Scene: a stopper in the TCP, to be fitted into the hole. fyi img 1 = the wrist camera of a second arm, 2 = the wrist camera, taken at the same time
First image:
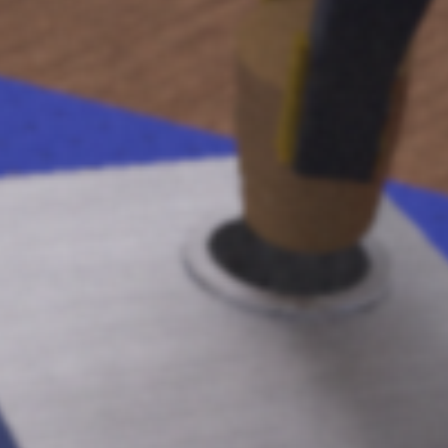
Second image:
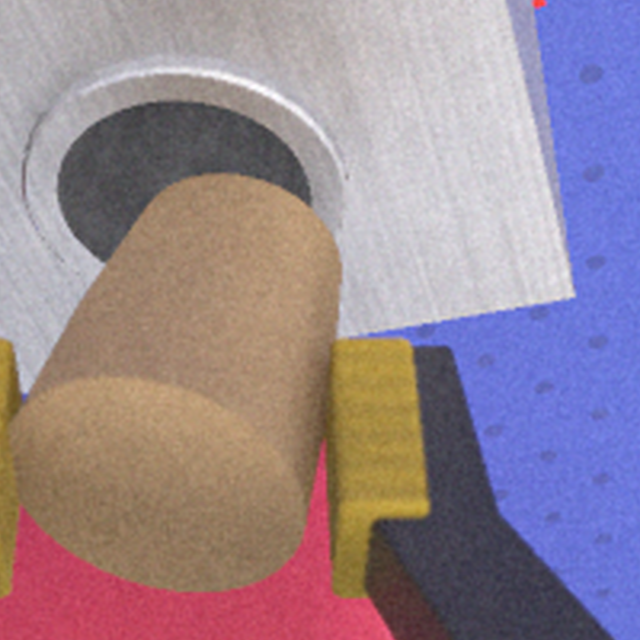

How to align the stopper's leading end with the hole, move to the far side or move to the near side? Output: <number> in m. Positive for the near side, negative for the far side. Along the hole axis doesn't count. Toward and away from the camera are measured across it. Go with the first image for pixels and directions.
0.006
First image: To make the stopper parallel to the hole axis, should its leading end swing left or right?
left
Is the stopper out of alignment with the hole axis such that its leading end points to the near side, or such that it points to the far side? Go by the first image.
far side
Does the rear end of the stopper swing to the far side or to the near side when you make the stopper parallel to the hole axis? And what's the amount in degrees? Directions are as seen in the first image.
11° to the far side
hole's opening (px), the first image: [289, 253]
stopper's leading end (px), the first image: [309, 208]
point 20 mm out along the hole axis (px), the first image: [307, 132]
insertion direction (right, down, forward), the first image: [-0.12, 0.87, 0.48]
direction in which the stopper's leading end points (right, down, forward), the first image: [-0.05, 0.77, 0.64]
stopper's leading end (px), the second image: [238, 259]
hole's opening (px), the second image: [183, 200]
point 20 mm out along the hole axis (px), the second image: [166, 357]
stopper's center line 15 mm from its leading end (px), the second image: [198, 366]
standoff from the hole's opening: 0.005 m
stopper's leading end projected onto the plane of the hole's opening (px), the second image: [240, 225]
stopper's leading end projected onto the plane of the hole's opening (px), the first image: [304, 236]
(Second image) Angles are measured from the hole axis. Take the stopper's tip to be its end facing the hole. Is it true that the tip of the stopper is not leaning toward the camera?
Yes
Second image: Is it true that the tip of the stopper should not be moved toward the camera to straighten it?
No
